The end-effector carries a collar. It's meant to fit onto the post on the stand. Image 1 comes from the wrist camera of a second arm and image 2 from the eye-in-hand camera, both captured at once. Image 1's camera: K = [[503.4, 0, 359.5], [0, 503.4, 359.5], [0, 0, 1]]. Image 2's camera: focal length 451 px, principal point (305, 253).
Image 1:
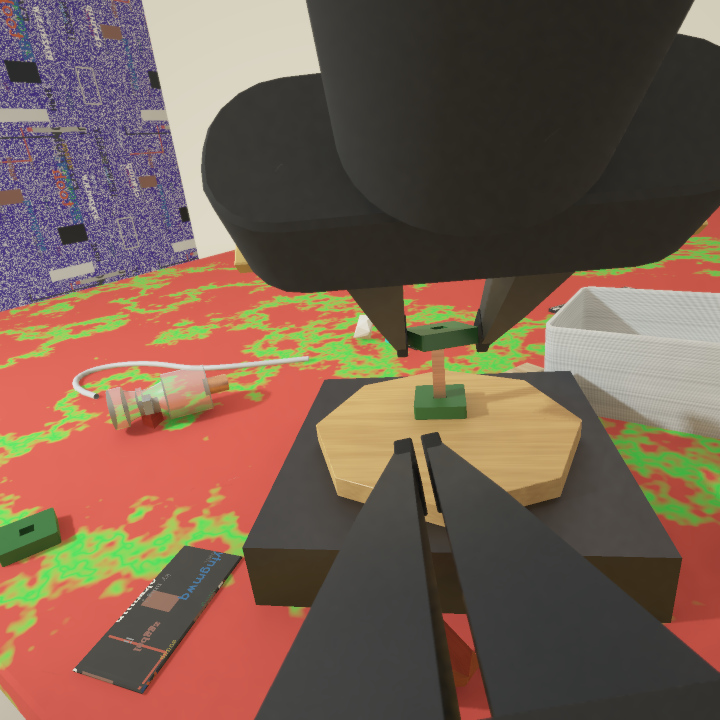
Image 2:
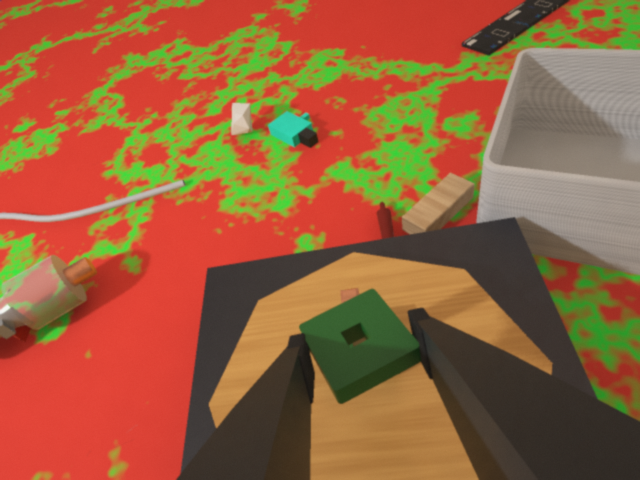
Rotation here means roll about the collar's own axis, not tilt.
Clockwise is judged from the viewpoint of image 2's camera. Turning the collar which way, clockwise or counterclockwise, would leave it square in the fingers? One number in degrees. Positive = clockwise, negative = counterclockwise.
18
